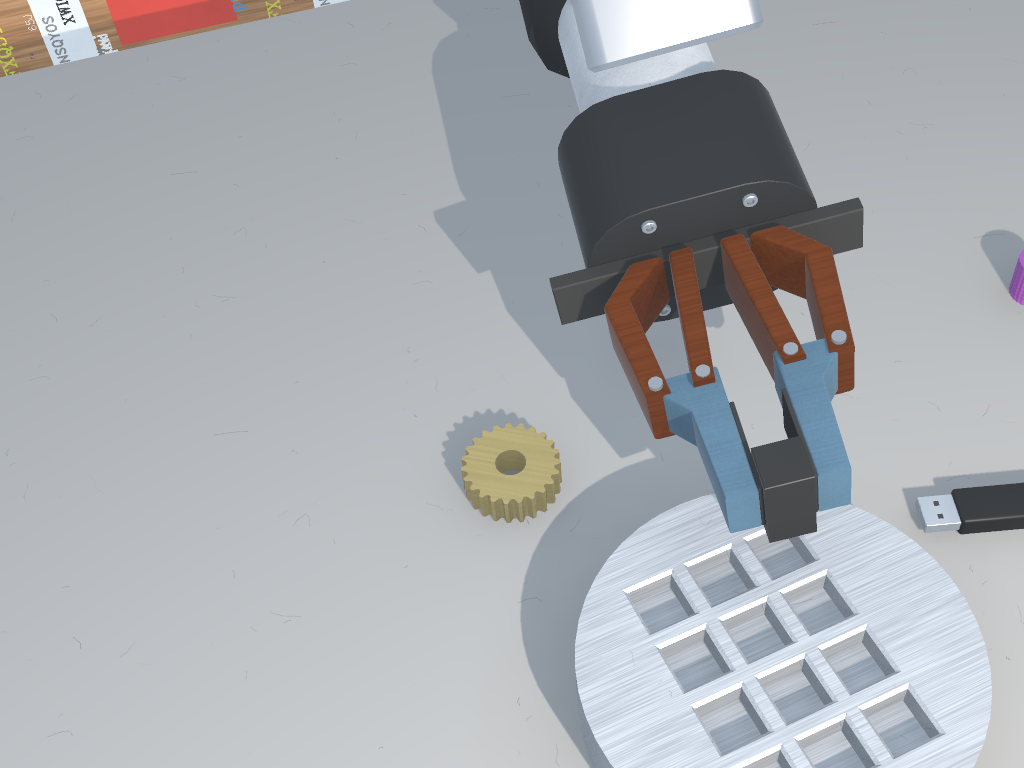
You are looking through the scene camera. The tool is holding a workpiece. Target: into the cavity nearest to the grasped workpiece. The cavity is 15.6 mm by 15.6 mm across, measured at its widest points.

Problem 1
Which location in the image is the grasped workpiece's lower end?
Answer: (786, 517)
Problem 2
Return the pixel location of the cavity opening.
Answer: (781, 548)
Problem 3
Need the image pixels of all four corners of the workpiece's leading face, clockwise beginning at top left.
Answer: (756, 503), (802, 491), (817, 531), (769, 543)
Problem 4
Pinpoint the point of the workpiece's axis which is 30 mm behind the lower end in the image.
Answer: (782, 466)
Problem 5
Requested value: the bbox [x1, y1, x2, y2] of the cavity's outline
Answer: [747, 521, 815, 576]
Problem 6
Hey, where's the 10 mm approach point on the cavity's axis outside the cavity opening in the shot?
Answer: (784, 531)
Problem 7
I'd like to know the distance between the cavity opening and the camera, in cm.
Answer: 42.4 cm
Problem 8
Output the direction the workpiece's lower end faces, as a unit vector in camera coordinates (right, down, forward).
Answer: [0.20, 0.57, 0.79]
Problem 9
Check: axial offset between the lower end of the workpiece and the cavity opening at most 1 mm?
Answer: No
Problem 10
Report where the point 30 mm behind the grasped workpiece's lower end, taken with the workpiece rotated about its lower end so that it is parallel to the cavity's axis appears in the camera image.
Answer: (796, 459)
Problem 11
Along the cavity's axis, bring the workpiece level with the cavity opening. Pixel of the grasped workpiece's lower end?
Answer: (781, 548)
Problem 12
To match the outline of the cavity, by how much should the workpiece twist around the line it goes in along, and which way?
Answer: Anticlockwise, 15°.
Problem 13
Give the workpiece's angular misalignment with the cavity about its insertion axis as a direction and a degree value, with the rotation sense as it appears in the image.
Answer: clockwise 15 deg
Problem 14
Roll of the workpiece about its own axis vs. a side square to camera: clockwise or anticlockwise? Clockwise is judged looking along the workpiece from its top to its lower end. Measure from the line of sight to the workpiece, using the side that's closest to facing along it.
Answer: Anticlockwise
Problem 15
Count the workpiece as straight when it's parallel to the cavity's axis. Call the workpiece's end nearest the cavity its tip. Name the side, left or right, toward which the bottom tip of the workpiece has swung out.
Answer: right
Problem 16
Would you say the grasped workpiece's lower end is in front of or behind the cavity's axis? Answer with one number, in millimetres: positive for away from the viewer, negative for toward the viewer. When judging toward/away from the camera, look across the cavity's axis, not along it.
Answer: +0.2
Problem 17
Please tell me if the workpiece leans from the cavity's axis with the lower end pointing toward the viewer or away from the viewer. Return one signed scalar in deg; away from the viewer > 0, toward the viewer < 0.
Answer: +6
